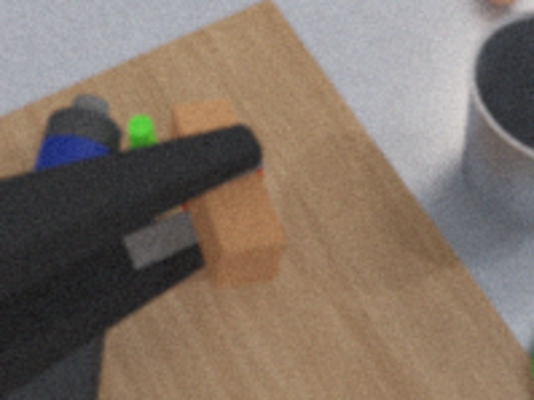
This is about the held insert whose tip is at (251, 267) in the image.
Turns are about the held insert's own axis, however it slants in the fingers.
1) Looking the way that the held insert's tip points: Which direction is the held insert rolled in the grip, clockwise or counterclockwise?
Counterclockwise
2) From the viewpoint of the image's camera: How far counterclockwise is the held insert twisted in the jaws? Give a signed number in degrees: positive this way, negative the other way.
-11
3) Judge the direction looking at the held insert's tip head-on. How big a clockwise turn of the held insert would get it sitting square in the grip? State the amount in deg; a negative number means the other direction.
-11
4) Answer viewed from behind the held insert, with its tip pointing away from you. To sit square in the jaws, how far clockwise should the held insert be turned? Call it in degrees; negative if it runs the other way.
11
